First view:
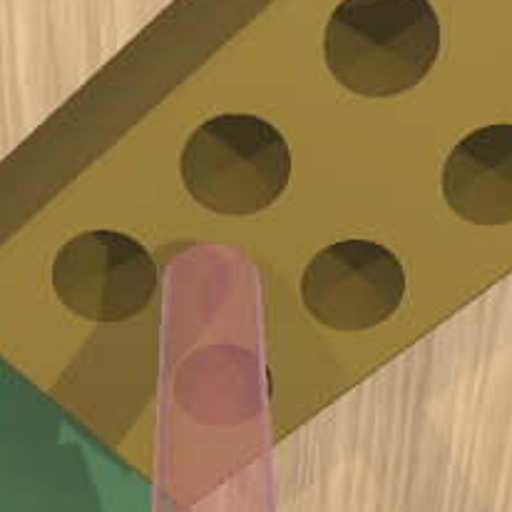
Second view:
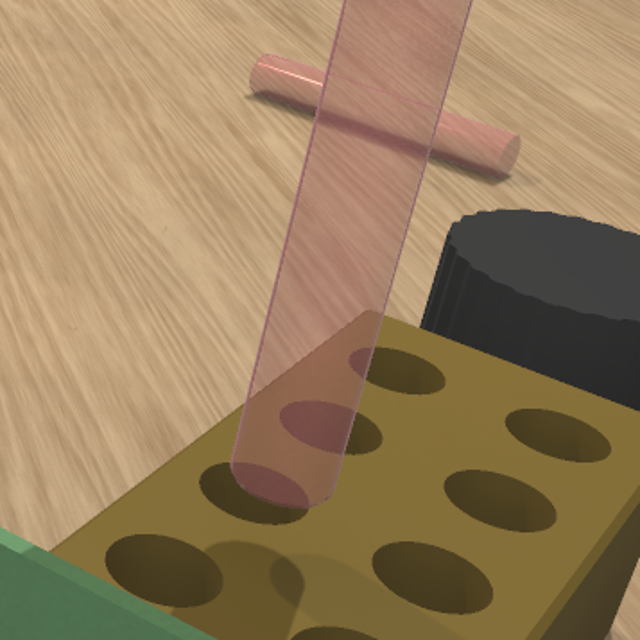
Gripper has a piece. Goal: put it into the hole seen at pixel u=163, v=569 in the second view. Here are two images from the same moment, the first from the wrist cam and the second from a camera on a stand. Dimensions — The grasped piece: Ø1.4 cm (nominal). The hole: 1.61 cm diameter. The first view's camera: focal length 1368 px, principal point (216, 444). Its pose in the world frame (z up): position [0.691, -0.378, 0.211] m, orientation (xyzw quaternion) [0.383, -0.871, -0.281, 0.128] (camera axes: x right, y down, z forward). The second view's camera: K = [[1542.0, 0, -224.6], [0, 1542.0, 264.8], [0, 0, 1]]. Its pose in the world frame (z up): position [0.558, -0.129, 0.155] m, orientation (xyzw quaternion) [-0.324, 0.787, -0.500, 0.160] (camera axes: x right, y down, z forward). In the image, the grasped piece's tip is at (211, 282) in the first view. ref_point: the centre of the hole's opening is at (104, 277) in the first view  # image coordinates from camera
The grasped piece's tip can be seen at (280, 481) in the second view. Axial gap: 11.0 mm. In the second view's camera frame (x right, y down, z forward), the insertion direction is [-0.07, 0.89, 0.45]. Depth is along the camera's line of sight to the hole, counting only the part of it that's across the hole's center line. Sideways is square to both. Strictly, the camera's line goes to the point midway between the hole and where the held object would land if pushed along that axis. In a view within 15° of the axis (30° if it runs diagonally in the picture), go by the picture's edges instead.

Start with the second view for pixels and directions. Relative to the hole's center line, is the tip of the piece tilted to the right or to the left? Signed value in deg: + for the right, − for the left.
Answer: 0
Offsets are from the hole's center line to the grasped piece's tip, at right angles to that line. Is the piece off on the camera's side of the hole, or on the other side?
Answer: the other side
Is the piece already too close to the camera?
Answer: No
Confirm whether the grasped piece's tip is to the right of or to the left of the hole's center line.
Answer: Right
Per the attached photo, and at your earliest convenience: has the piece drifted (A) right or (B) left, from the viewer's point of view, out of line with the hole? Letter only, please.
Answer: A
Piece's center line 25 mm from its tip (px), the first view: (212, 377)
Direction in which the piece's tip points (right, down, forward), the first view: [-0.01, -0.59, 0.81]
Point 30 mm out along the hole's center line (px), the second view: (206, 382)
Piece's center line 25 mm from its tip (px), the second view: (321, 323)
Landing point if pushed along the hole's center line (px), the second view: (263, 546)
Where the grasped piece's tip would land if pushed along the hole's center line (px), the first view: (211, 246)
